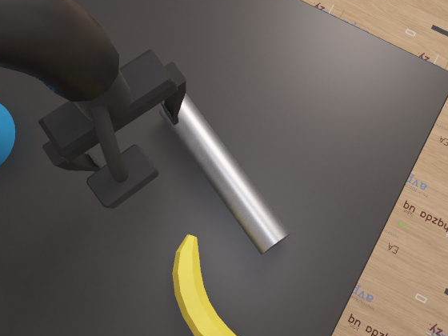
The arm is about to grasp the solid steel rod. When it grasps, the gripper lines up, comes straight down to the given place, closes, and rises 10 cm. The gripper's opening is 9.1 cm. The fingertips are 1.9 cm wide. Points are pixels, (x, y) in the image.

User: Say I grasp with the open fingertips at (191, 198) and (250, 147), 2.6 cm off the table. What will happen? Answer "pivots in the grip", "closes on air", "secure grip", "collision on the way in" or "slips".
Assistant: slips
